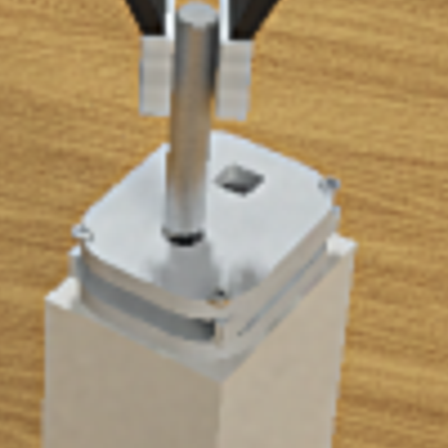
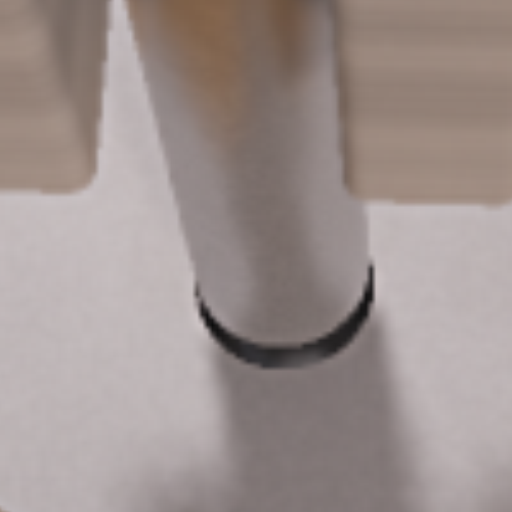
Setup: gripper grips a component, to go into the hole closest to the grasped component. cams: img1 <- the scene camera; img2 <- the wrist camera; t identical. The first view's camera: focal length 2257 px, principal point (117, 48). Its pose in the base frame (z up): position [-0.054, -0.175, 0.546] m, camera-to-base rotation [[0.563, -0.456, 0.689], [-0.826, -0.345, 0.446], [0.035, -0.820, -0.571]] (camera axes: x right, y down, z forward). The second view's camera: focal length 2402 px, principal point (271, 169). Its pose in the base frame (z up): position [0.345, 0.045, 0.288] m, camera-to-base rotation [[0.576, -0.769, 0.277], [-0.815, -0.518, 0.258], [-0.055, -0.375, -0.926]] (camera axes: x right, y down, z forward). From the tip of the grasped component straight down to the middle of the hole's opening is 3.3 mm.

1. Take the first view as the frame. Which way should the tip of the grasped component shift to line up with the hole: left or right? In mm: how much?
0 mm
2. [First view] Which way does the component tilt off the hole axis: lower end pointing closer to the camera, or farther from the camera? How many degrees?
0°
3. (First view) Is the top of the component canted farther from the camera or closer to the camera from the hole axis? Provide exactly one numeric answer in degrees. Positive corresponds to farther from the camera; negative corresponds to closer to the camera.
0
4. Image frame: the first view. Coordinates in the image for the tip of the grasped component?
(183, 222)
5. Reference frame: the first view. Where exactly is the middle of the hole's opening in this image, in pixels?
(183, 231)
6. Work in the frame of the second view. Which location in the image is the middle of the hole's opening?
(284, 283)
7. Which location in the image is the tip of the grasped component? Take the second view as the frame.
(282, 266)
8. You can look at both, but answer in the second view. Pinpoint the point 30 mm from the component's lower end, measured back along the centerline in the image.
(256, 94)
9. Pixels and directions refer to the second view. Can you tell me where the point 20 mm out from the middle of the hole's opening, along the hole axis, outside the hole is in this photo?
(268, 180)
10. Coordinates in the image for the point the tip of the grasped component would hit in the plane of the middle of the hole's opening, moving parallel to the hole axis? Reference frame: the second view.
(284, 282)
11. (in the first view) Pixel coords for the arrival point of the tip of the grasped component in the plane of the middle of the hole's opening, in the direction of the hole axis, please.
(183, 231)
